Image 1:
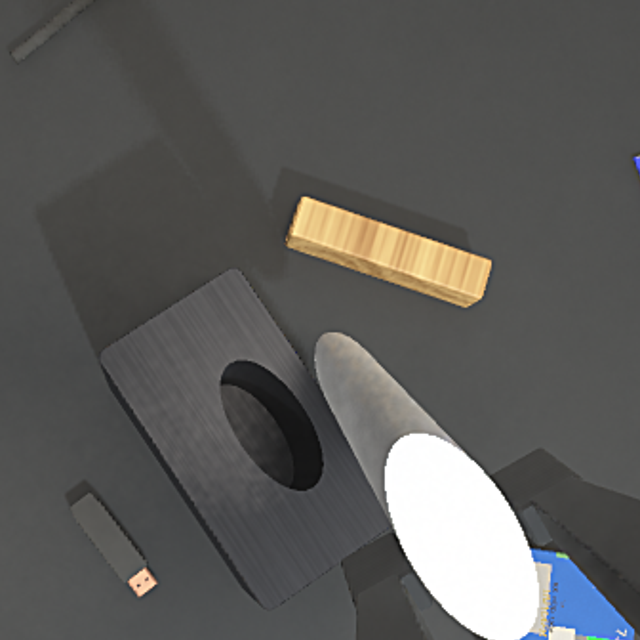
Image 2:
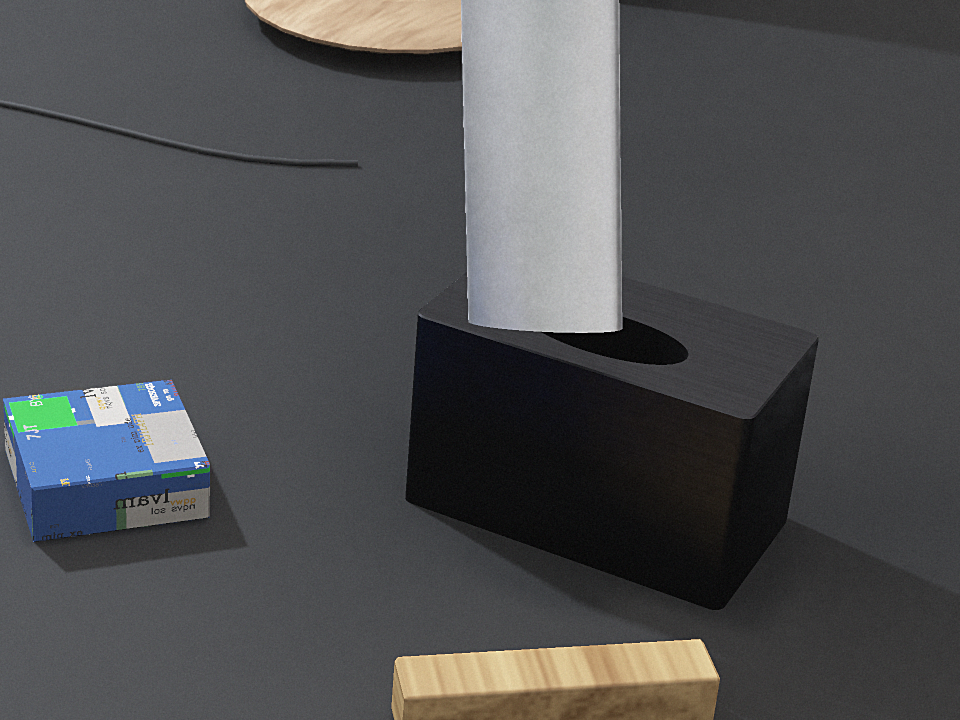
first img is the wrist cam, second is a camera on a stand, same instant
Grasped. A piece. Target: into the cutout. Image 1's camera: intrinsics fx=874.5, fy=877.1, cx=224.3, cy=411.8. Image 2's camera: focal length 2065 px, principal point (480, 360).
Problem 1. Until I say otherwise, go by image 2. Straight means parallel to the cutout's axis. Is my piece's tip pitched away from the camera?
No.

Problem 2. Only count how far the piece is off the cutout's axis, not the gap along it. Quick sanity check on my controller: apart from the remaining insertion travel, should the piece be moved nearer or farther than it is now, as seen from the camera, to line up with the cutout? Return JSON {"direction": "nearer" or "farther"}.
{"direction": "farther"}

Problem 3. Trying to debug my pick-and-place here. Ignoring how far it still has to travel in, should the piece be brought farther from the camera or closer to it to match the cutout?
Farther

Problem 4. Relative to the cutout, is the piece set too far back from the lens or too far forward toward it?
Too far forward toward the lens, 20 mm.

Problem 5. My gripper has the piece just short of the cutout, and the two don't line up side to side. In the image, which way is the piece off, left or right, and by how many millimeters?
Left, 15 mm

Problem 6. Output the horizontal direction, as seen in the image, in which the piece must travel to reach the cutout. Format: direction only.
right

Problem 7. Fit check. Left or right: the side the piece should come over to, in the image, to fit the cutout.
Right

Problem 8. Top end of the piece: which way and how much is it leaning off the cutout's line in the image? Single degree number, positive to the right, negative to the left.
-7.0°

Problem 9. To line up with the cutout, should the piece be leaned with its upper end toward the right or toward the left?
Its upper end should be leaned toward the right.

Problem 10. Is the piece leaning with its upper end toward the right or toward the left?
Its upper end is leaning toward the left.
